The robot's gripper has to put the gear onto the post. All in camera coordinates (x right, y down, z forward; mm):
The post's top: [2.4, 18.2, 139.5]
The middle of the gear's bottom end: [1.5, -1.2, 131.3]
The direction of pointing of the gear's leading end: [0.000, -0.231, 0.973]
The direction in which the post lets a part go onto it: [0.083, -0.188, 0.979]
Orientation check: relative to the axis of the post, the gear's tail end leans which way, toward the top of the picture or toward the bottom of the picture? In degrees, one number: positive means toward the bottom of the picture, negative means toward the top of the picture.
2
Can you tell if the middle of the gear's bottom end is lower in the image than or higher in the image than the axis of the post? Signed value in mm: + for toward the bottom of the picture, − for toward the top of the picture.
-20.6
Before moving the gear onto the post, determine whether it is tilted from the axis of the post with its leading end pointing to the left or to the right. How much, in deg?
5° left
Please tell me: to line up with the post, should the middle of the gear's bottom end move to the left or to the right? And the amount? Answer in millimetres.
0.5 mm right
